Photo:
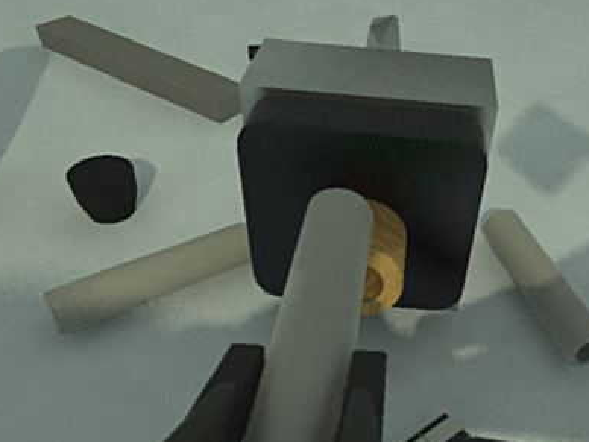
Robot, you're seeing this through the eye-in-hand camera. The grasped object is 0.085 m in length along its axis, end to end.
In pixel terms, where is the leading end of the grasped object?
(340, 216)
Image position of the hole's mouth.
(354, 283)
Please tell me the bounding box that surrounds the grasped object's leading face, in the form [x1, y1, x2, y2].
[307, 188, 373, 241]
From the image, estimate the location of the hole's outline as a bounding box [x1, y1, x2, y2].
[326, 261, 383, 303]
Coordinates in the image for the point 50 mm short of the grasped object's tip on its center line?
(311, 356)
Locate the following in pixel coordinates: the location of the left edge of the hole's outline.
(326, 278)
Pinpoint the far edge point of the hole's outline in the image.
(350, 303)
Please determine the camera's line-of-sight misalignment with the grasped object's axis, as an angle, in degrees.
38.7°
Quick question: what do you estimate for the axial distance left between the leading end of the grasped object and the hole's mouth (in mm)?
9 mm
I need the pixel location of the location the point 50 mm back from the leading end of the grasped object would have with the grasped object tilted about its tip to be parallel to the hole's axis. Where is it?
(311, 354)
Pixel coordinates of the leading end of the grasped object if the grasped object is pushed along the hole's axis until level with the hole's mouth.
(344, 197)
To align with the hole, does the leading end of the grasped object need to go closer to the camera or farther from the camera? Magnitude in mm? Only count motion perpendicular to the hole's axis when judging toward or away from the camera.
farther, 33 mm
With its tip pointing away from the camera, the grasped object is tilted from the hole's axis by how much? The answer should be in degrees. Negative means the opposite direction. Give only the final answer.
-1.0
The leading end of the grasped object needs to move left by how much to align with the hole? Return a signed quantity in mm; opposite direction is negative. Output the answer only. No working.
-8
